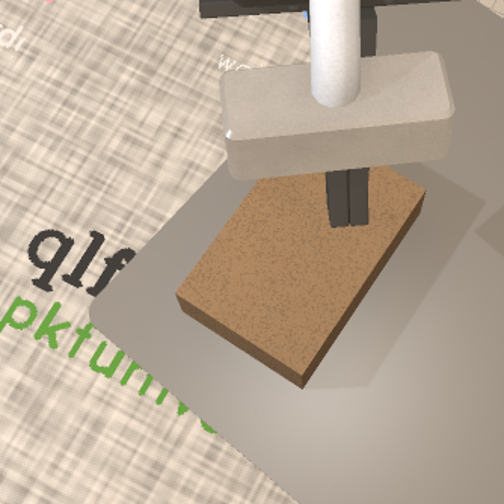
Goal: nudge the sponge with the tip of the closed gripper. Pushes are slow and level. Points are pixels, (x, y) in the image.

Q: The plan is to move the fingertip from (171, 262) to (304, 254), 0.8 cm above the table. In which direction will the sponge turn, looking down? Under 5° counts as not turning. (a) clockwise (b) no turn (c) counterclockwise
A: c
